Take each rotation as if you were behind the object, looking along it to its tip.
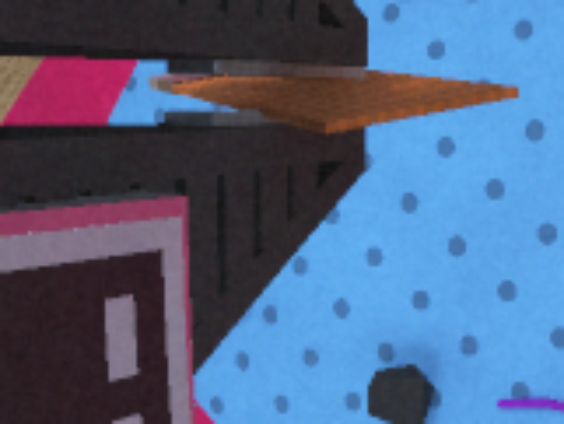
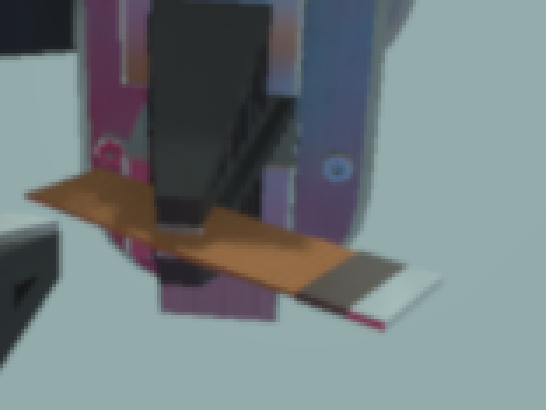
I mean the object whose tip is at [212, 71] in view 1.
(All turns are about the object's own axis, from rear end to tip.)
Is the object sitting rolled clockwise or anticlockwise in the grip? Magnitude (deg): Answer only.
Anticlockwise, 10°

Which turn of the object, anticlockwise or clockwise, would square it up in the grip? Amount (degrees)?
Clockwise, 10°
